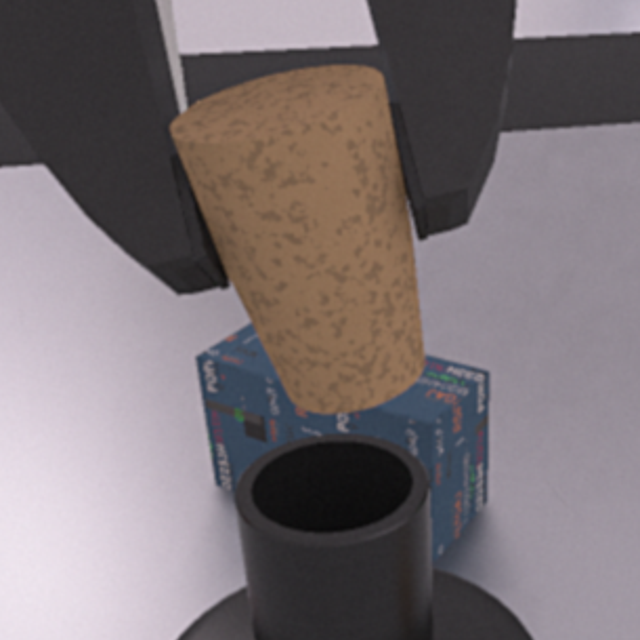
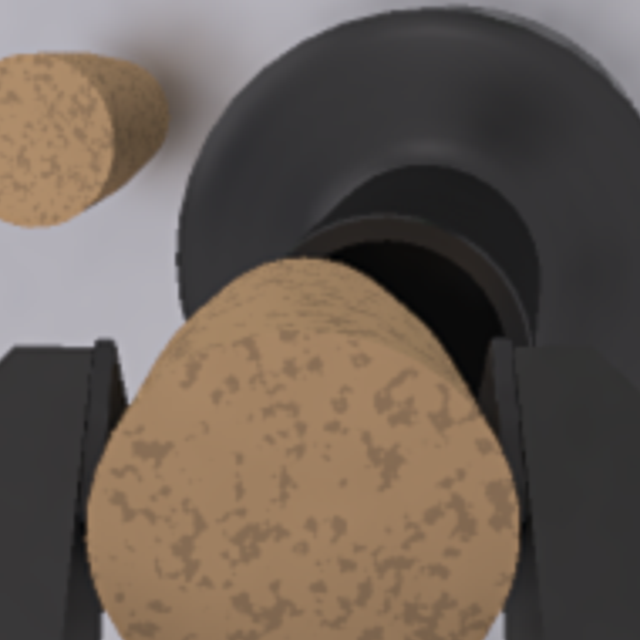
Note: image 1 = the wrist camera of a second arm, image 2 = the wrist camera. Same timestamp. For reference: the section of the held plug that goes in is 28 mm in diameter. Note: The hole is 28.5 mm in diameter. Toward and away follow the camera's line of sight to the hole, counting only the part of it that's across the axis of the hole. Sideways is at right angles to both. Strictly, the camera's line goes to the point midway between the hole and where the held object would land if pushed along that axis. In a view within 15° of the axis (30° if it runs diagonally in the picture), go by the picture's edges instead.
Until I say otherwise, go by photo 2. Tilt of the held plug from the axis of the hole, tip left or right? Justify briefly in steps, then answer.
Tip at [303, 370]
30 mm back along its center line: [303, 473]
If it were straight, that would be at [230, 475]
The difference has a component of 61.8 px right
At about 12.79 px/mm, that's 61.8 / 12.79 = 4.8 mm
Its rear end leans asin(4.8 / 30) = 9° that way, so its tip points left
Final answer: left
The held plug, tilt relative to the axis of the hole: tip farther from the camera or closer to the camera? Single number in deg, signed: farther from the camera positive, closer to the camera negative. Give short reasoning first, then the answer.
Tip at [303, 370]
30 mm back along its center line: [303, 473]
If it were straight, that would be at [230, 475]
The difference has a component of 36.2 px closer to the camera
At about 11.64 px/mm, that's 36.2 / 11.64 = 3.1 mm
Its rear end leans asin(3.1 / 30) = 6° that way, so its tip points farther from the camera
Final answer: 6
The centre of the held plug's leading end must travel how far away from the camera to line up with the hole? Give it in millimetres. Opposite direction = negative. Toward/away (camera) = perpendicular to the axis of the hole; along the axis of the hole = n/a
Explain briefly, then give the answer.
Photo 2: tip at [303, 370], hole at [386, 359]
Photo 1: tip at [356, 373], hole at [332, 483]
Let g be the gap along the axis, d the offset away from photo 2's camera, and s the offset to the right in photo 2
s ≈ -7.2 mm
In photo 2 it looks 4.6 mm out along the axis: 0.3 g + 0.95 d + 0.07 s = 4.6
In photo 1 it looks 17.3 mm out along the axis: 0.82 g + 0.5 d + 0.27 s = 17.3
Solving: g = 25.0 mm, d = -2.5 mm
Final answer: 2.5
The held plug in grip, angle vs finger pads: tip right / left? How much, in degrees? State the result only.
0 degrees
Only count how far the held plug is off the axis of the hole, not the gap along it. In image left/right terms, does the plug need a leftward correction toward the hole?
No
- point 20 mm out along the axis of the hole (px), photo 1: [324, 385]
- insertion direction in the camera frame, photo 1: [-0.01, 0.85, 0.53]
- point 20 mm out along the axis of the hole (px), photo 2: [361, 411]
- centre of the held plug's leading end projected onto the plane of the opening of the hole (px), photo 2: [343, 311]
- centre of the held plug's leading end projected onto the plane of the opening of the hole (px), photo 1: [364, 499]
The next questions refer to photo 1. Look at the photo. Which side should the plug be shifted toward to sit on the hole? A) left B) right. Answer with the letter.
A
